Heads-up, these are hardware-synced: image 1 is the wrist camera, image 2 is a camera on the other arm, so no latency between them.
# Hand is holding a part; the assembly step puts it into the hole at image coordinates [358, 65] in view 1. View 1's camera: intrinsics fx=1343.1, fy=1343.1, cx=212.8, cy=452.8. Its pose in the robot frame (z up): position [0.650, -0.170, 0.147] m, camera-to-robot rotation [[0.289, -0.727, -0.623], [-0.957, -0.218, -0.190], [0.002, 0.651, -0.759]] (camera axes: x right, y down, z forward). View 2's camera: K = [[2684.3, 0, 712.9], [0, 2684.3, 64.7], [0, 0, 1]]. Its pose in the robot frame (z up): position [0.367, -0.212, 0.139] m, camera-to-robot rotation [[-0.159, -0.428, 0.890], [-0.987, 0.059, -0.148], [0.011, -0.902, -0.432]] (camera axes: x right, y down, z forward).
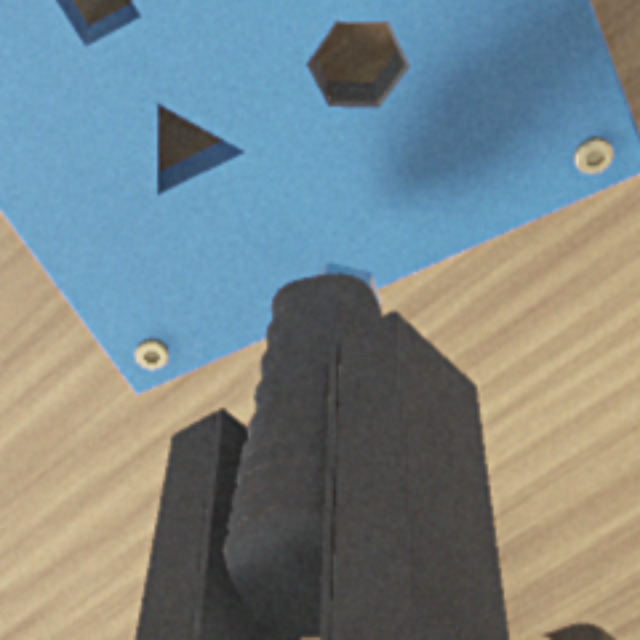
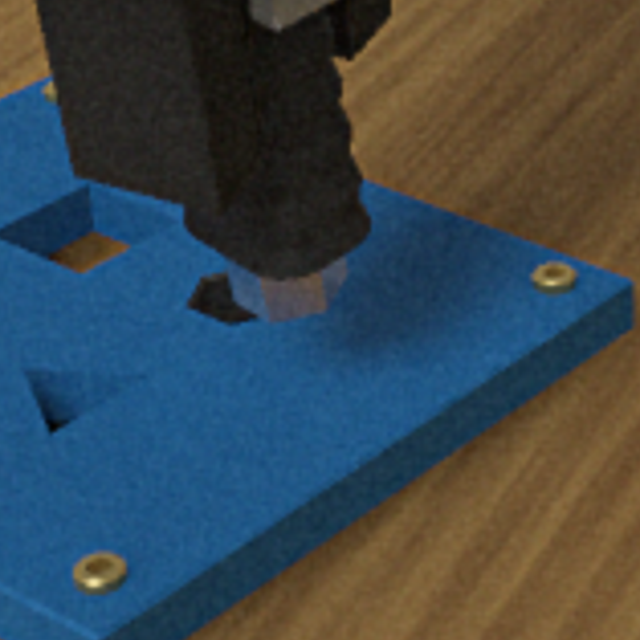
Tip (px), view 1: (340, 295)
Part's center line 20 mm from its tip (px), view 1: (324, 414)
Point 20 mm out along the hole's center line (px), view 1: (375, 153)
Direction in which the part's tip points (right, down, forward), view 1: [0.15, -0.70, 0.70]
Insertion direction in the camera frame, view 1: [0.00, -0.65, 0.76]
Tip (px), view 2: (292, 290)
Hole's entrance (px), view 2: (244, 294)
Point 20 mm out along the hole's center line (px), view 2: (230, 107)
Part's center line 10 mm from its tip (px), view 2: (271, 198)
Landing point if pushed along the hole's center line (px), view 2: (300, 411)
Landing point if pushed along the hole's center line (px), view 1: (332, 237)

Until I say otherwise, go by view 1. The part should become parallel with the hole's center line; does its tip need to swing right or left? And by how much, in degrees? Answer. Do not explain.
9° left

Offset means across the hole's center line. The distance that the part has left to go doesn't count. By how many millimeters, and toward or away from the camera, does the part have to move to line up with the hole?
21.1 mm toward the camera.

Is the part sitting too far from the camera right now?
Yes

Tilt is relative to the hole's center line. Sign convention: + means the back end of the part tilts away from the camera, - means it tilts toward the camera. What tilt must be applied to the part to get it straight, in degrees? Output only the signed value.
-2

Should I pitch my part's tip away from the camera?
Yes.

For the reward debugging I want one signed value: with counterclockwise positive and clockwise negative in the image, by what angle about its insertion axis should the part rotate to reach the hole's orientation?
9°

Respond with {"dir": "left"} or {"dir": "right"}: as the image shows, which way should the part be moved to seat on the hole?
{"dir": "right"}
